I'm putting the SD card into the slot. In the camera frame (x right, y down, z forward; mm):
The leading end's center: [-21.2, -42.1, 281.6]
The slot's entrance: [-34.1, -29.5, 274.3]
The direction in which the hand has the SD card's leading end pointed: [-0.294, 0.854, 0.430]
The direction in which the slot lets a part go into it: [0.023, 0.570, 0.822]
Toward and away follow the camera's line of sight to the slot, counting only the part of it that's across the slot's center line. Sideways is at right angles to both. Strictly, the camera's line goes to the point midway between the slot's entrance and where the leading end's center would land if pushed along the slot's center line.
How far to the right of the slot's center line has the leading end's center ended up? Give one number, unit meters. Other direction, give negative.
0.015
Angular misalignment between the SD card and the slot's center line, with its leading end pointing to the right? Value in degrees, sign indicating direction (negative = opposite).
-23
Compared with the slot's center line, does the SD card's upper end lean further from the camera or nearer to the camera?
Further
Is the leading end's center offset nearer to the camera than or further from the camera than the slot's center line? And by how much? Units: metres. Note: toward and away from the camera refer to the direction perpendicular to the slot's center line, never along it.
0.012 m further
